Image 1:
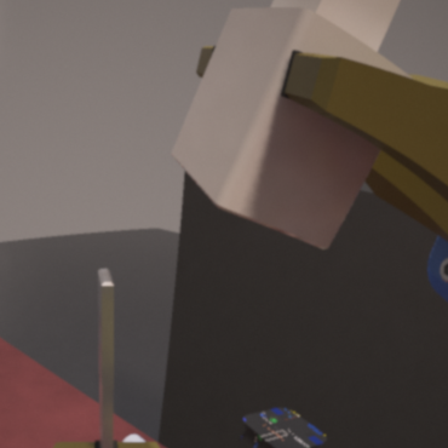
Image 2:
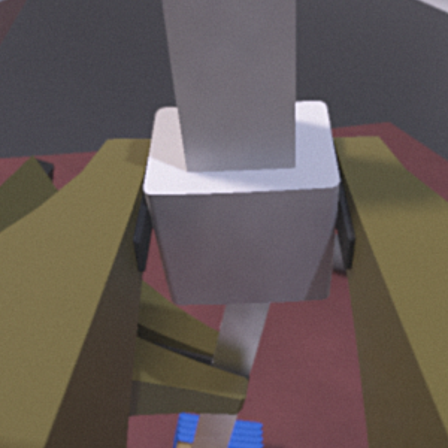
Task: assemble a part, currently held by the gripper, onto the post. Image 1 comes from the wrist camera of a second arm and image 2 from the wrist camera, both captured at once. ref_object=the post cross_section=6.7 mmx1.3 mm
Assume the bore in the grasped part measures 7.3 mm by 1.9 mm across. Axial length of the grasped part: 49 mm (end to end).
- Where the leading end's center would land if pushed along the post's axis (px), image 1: (237, 280)
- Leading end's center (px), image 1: (243, 196)
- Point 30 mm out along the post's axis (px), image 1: (105, 9)
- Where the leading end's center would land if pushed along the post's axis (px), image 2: (235, 317)
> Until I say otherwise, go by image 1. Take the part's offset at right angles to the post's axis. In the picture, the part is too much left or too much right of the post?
Too much right
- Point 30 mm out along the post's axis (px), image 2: (304, 75)
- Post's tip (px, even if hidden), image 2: (259, 258)
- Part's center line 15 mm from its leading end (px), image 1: (300, 73)
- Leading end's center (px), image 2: (249, 260)
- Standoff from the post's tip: 10 mm
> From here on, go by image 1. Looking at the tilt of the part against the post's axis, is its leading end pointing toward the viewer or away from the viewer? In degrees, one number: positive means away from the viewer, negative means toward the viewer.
9
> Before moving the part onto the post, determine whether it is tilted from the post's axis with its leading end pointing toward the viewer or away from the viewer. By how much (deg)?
9° away
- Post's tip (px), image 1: (105, 274)
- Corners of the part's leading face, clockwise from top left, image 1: (168, 154), (261, 189), (330, 253), (216, 208)
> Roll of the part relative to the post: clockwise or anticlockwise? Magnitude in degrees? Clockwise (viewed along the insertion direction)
5° anticlockwise
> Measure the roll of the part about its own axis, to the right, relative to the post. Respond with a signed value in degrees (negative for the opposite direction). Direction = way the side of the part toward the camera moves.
5
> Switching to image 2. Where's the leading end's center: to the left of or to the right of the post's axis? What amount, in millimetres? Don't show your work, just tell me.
1 mm left
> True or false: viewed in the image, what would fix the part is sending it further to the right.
True
